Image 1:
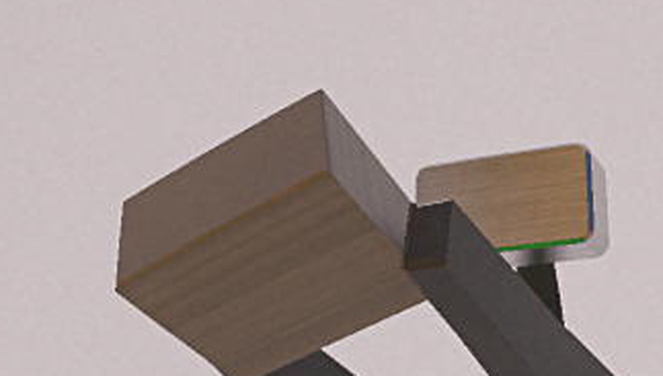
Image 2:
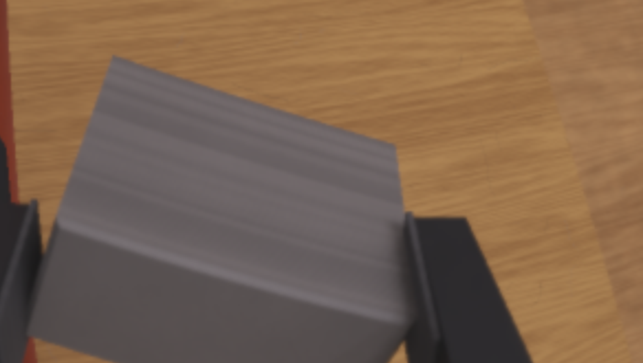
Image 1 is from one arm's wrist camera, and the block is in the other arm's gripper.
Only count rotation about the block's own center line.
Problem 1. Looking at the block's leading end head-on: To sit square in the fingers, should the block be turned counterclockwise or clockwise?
clockwise

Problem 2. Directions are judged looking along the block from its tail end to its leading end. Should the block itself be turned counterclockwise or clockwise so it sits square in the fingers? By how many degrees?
counterclockwise, 17 degrees

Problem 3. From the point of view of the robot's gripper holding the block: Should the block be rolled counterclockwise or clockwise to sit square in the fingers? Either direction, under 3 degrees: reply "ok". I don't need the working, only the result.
counterclockwise

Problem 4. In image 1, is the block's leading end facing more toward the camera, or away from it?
toward

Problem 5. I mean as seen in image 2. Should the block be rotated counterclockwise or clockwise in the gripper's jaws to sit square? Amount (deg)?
counterclockwise, 17 degrees
